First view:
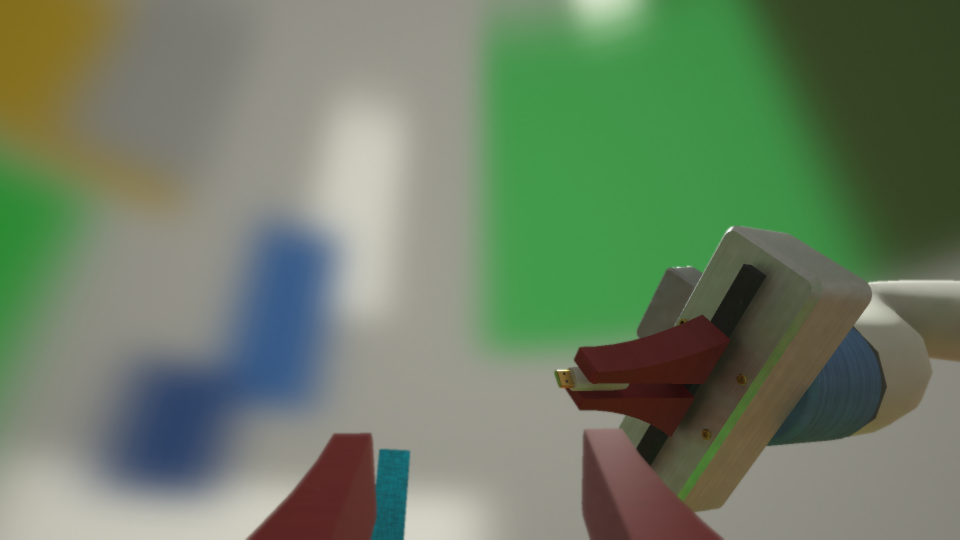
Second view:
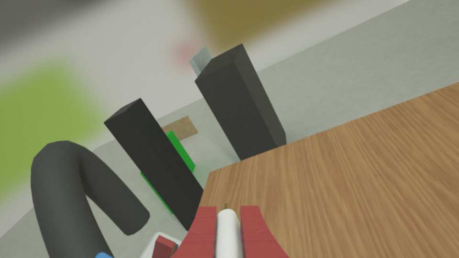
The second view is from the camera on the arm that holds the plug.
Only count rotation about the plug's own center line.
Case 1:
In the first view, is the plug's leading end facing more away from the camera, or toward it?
Toward
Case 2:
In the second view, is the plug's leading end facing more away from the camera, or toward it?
Away
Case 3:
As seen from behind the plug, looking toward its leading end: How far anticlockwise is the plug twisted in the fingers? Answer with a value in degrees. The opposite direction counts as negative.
+20
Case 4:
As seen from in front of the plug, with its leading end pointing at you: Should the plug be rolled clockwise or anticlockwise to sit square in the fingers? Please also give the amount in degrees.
20° anticlockwise
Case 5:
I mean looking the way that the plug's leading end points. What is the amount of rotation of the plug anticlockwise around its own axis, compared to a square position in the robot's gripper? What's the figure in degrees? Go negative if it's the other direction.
+20
